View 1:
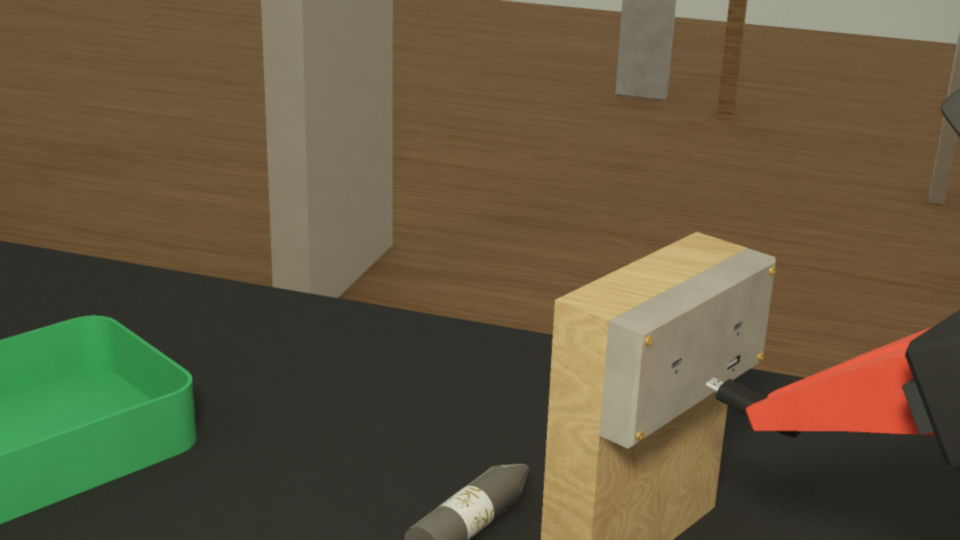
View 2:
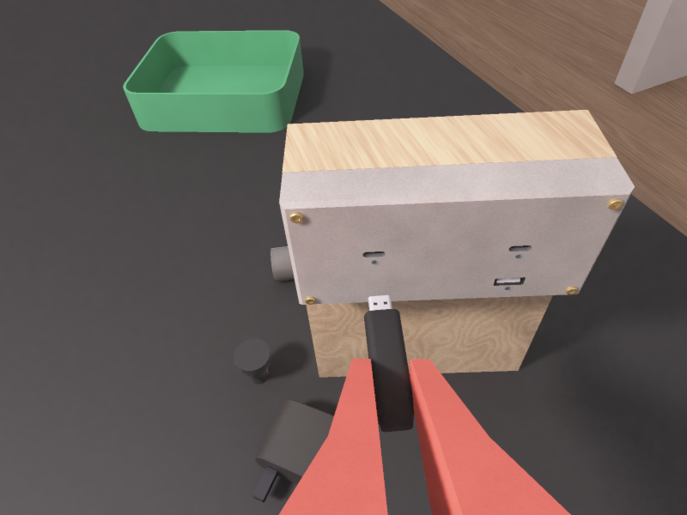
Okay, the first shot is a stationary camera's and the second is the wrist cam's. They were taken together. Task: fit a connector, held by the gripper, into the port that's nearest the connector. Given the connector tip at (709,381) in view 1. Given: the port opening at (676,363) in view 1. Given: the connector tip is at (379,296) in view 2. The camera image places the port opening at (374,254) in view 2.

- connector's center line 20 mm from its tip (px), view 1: (747,401)
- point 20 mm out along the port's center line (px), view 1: (713,377)
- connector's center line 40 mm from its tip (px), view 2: (394,406)
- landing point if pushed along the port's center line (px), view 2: (376,259)
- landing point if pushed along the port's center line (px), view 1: (677,368)
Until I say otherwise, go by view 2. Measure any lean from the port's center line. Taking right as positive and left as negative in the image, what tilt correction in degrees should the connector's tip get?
3°
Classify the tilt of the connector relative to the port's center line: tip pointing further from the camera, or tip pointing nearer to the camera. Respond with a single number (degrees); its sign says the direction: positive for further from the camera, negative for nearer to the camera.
-9
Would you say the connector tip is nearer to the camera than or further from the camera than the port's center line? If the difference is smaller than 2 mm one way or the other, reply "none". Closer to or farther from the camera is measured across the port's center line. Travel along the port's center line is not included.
further
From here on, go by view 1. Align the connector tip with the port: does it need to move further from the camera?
no
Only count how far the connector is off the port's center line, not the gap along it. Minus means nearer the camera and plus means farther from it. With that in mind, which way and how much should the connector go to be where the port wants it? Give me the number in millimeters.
-2 mm
